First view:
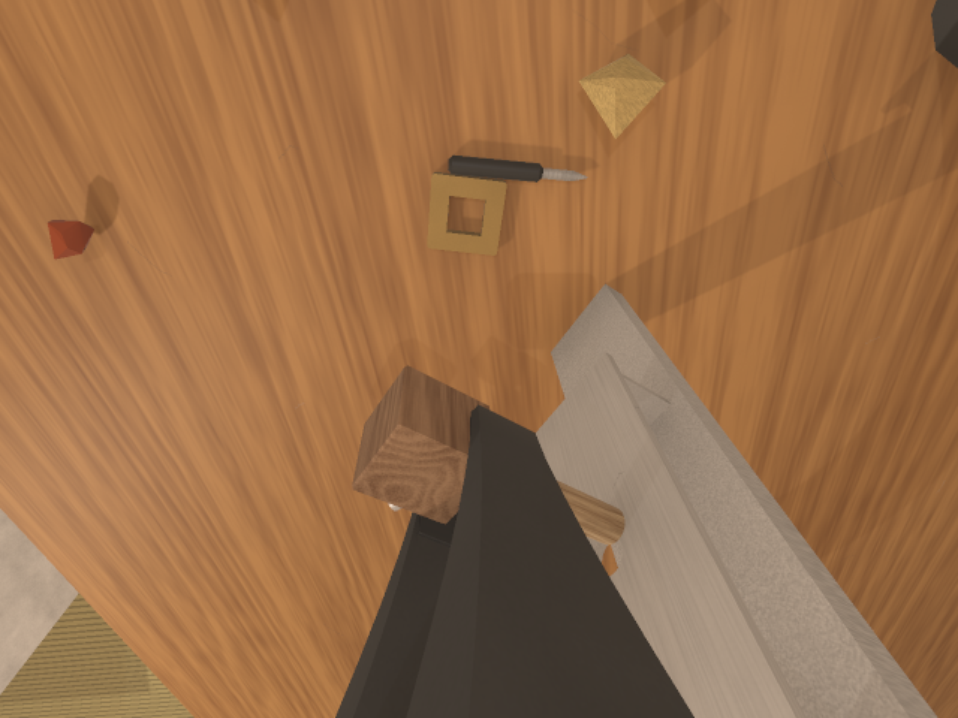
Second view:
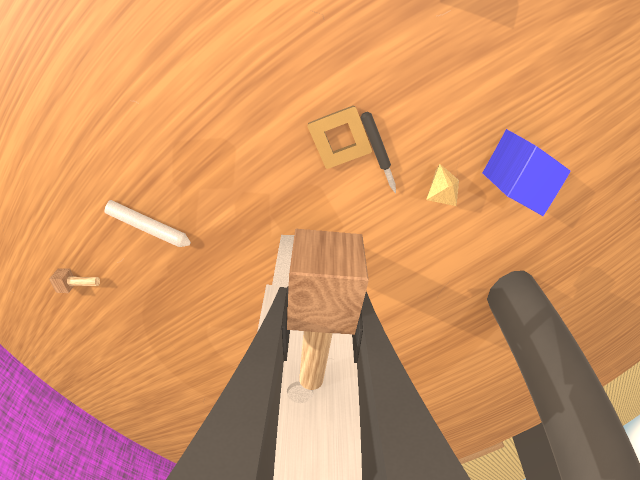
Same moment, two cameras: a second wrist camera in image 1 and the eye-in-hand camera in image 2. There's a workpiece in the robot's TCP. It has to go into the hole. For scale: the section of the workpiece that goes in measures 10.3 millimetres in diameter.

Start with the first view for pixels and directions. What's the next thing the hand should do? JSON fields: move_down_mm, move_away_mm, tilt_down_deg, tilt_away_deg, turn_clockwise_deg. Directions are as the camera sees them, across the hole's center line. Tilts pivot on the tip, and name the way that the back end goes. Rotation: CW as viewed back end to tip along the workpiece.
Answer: {"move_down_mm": 7.5, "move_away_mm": -1.9, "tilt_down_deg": -1, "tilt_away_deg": 5, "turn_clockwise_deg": 0}

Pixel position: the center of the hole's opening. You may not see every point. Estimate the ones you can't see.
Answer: [607, 555]

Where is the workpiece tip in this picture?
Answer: [610, 525]

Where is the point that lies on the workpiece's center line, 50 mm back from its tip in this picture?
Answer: [457, 458]

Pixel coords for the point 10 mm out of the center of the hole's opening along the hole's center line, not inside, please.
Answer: [577, 542]

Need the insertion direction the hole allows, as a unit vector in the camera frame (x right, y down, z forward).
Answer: [0.85, 0.44, 0.27]

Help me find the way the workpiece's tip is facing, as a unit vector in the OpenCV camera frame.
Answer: [0.83, 0.44, 0.35]

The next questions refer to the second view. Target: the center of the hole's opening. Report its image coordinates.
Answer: [300, 392]

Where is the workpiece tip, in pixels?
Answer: [311, 379]

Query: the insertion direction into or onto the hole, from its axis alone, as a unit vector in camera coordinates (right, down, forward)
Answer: [-0.04, 0.85, 0.53]

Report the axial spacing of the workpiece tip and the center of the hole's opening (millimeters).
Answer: 0.6 mm

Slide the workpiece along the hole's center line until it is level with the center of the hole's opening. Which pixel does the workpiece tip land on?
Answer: [311, 380]

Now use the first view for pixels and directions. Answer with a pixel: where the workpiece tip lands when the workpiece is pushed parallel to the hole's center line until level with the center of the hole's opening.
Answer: [612, 526]

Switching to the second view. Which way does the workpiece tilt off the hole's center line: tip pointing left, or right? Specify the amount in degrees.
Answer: left, 3 deg

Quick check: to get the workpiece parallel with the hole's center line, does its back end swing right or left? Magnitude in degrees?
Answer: left, 3 deg
